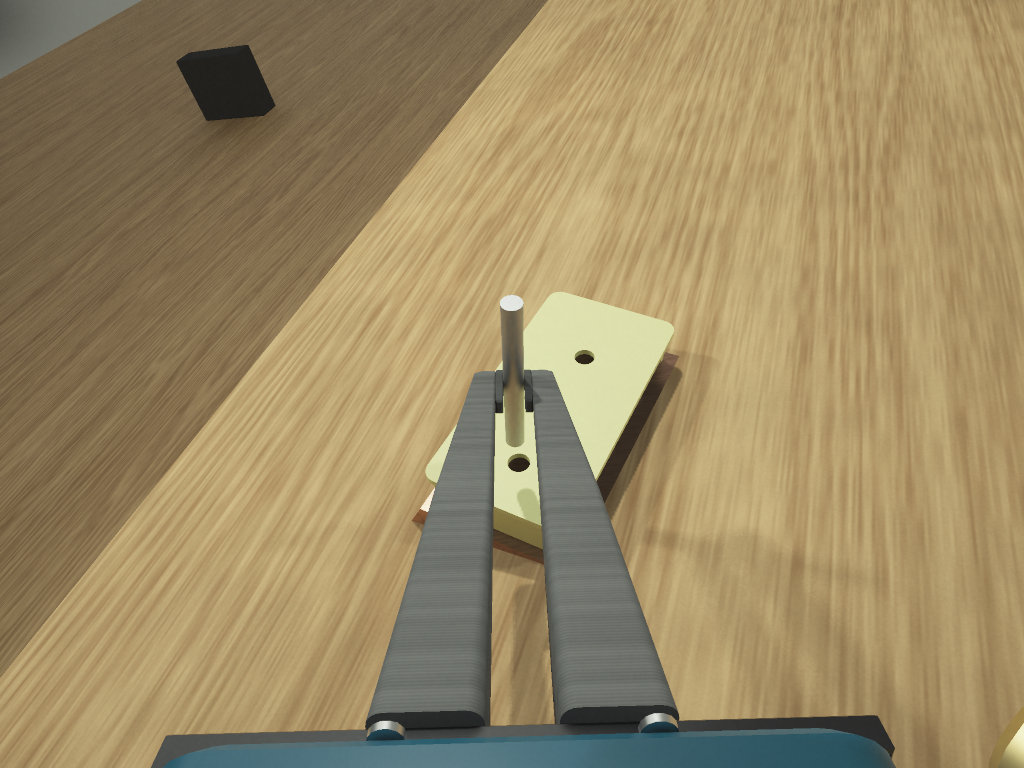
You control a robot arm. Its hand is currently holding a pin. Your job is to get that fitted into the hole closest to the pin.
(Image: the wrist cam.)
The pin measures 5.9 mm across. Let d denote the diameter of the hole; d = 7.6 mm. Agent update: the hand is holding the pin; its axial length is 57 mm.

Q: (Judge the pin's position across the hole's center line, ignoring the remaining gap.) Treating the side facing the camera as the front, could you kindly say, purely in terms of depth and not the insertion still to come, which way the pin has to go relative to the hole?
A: Toward the back
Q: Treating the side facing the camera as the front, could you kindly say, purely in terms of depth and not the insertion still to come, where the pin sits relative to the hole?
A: In front of it
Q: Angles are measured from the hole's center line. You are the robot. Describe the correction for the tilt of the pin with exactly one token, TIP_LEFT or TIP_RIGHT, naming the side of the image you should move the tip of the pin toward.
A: TIP_RIGHT
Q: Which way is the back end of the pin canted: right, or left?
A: It's canted right.
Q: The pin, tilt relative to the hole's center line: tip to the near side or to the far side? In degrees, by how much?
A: 1° to the far side
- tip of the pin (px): (515, 439)
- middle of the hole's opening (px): (518, 462)
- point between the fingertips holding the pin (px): (513, 375)
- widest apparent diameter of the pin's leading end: 19 px
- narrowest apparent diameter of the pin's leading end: 15 px
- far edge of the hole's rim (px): (517, 453)
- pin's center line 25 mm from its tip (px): (513, 386)
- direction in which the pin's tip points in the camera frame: [0.01, 0.66, 0.75]
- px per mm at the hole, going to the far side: 2.4
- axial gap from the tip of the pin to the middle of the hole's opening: 17.4 mm
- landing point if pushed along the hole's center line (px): (518, 472)
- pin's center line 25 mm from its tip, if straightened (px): (509, 385)
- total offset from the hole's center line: 4.0 mm
